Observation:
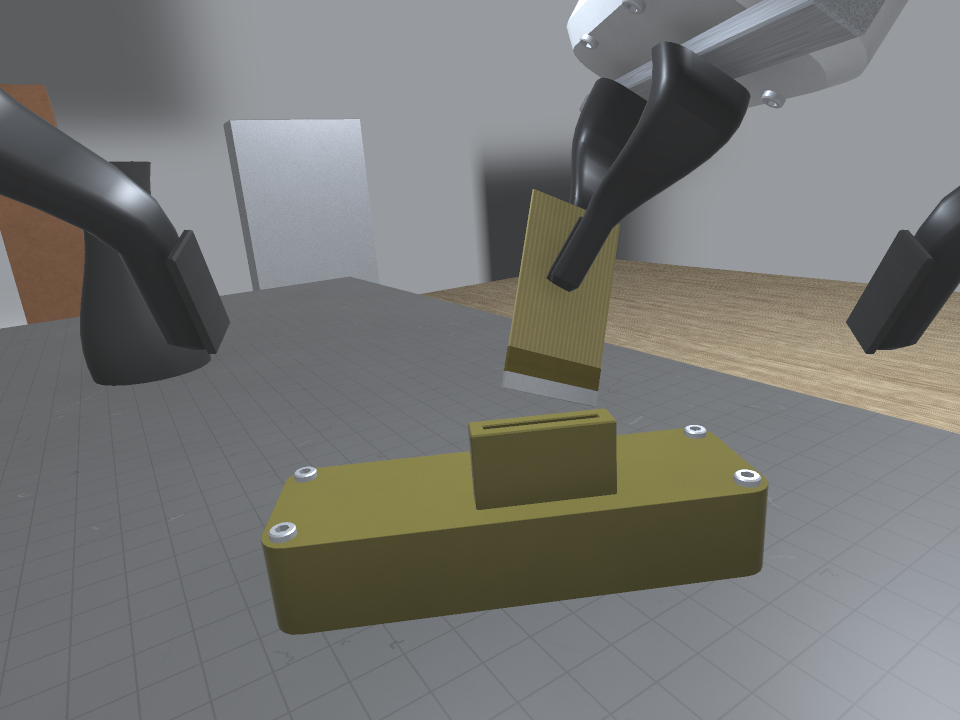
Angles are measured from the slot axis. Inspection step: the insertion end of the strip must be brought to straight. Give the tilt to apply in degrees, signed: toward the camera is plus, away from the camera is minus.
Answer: -25°
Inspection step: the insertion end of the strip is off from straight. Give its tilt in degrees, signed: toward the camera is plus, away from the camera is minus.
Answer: 25°
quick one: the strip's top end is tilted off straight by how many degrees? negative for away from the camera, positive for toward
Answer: -25°
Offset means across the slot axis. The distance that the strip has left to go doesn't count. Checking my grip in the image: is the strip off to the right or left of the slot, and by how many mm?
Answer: Right, 2.7 mm
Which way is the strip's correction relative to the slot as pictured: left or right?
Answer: Left
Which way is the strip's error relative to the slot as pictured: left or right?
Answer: Right
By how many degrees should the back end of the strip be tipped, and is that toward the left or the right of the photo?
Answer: 11°, toward the left.
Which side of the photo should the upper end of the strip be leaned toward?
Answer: The left.
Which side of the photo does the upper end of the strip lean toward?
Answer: The right.
